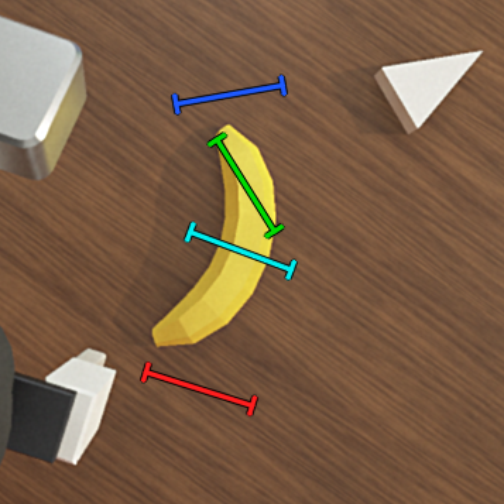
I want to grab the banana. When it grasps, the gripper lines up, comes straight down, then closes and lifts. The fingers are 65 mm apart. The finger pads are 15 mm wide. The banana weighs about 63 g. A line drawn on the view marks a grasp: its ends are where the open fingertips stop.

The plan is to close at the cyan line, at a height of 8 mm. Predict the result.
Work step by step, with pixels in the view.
Open fingertips: (190, 232) and (291, 269)
Way in: clear.
The fingers overlap it by 18 mm from their tips.
Width at the pads: 30 mm
Once gripped, the pads press on it about 5° from head-on.
Weight: about 63 g
Center of mass: (231, 246), 8 mm horizontally from the middle of where it's gripped
The pads can hold that.
Answer: It's held firmly, and lifts cleanly.
